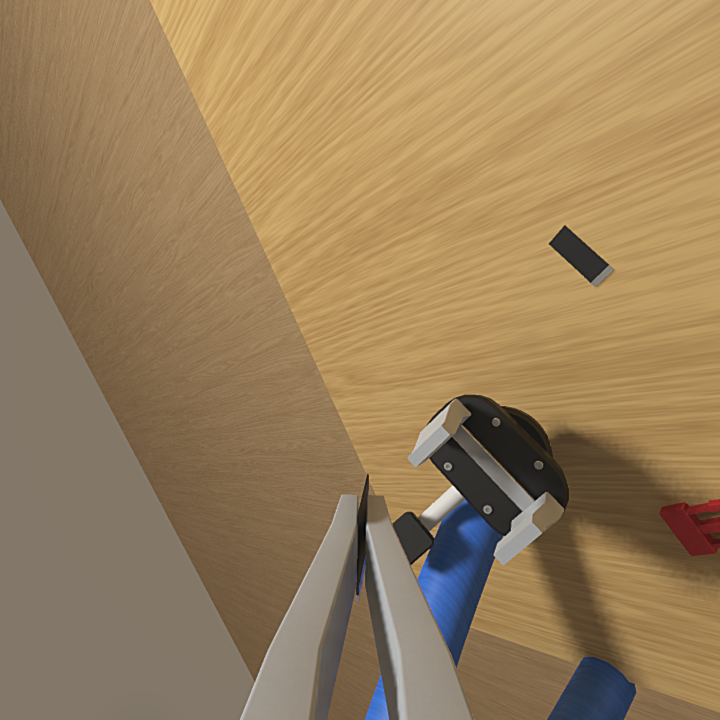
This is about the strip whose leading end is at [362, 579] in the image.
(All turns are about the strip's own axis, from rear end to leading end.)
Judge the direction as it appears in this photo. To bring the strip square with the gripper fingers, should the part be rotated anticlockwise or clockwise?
anticlockwise
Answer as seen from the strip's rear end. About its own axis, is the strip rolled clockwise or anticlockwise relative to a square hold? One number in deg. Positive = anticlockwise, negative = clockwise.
-10
